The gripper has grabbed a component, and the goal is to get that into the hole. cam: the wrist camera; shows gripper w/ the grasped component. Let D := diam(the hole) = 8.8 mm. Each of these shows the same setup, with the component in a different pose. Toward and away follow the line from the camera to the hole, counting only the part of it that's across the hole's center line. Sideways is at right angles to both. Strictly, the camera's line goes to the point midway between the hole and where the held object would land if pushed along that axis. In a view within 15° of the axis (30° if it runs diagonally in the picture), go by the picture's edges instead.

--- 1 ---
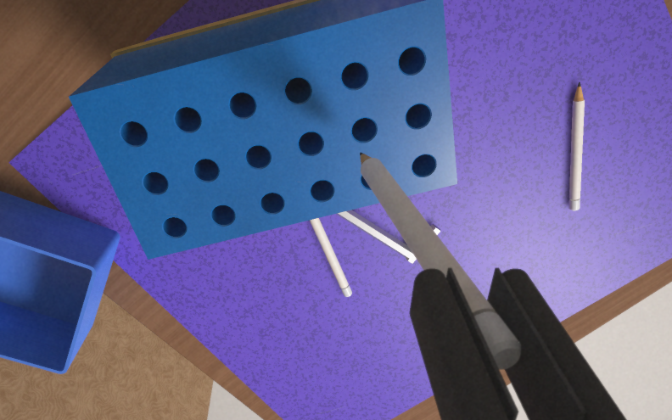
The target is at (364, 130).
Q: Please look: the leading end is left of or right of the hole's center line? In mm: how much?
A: Left, 5 mm
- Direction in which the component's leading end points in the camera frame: [-0.16, -0.51, 0.84]

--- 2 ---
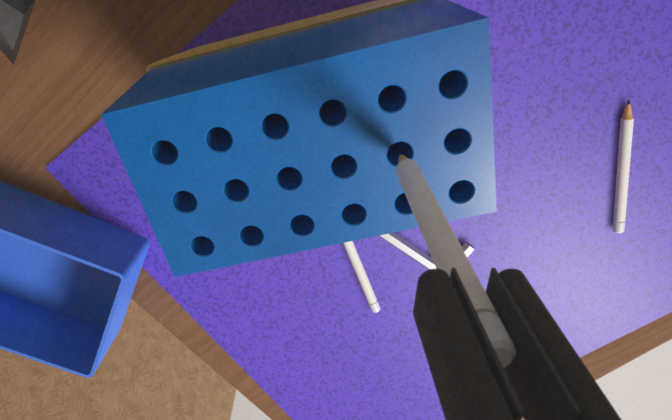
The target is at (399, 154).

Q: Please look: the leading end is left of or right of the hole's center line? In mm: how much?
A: 0 mm
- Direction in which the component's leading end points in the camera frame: [0.00, -0.51, 0.86]

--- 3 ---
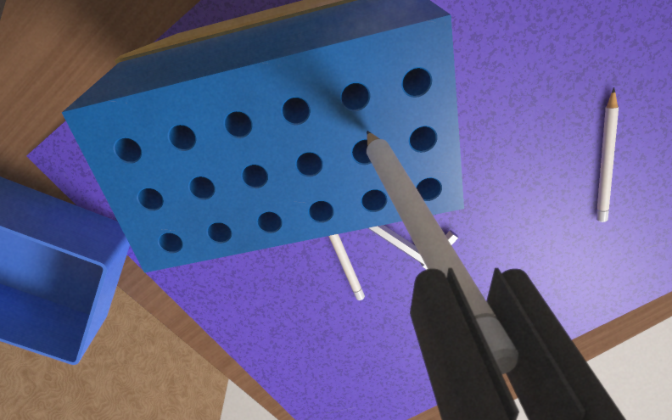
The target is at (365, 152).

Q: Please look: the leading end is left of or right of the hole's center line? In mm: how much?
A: Right, 3 mm
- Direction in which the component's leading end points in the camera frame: [-0.14, -0.60, 0.79]

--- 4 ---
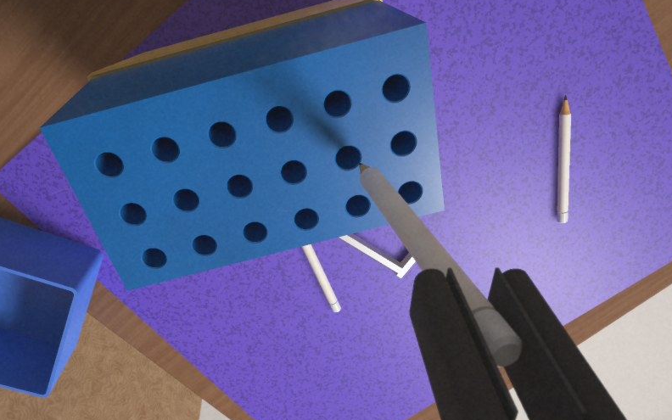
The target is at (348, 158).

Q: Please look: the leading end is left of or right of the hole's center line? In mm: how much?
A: Right, 3 mm
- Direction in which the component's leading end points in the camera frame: [-0.16, -0.47, 0.87]

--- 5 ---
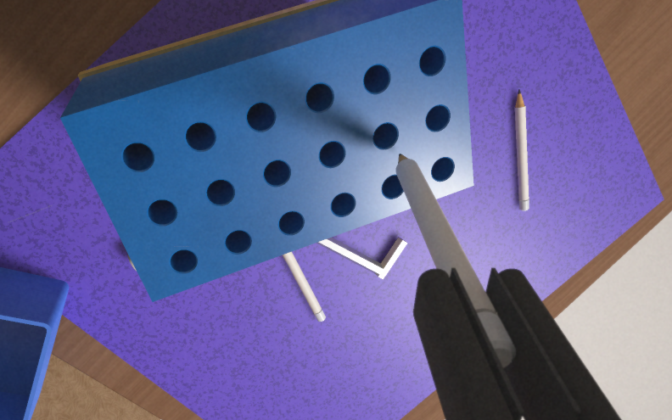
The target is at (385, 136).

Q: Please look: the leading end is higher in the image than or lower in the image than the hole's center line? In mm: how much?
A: Lower, 2 mm
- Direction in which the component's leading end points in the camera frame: [0.00, -0.51, 0.86]

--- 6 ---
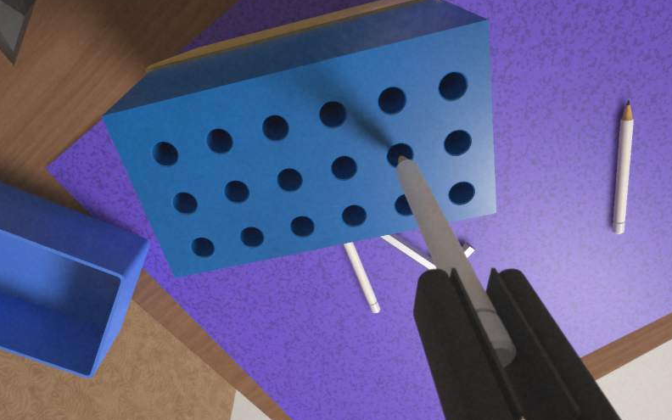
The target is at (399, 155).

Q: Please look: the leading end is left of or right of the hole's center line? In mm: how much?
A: 0 mm
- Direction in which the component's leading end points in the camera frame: [0.00, -0.51, 0.86]
